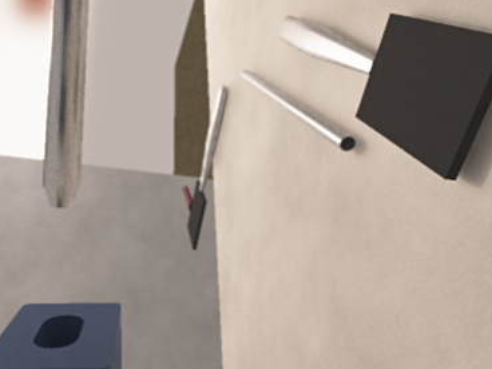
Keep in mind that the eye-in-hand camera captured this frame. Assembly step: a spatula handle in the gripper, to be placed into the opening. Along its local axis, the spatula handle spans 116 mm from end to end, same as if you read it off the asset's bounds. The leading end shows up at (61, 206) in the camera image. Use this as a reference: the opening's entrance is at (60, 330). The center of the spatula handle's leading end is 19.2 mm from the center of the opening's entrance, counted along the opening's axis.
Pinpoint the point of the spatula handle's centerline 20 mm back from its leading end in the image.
(66, 96)

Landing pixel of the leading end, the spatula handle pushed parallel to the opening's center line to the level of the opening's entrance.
(62, 314)

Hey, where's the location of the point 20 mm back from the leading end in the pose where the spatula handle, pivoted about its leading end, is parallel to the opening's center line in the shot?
(60, 95)

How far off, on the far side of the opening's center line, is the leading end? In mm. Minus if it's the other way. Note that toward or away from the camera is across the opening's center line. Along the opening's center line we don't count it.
6.8

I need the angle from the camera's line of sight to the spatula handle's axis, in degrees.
85

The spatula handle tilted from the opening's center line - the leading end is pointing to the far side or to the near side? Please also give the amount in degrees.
3 degrees to the near side
